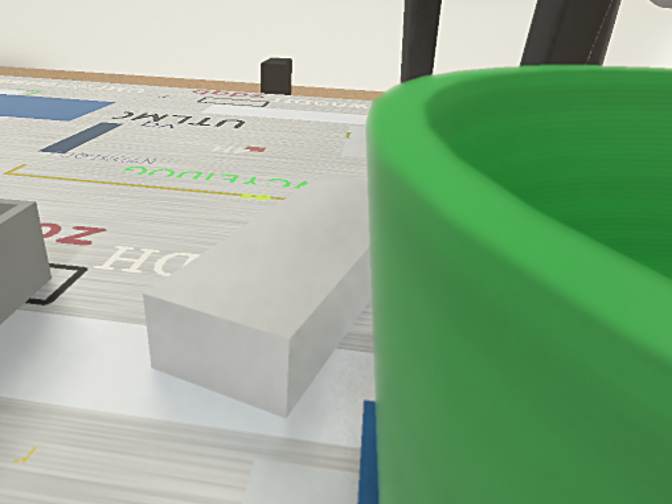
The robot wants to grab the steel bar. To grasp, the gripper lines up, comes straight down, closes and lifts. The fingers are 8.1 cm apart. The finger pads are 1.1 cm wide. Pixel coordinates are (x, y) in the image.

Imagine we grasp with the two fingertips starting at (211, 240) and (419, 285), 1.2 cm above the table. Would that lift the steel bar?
Yes.
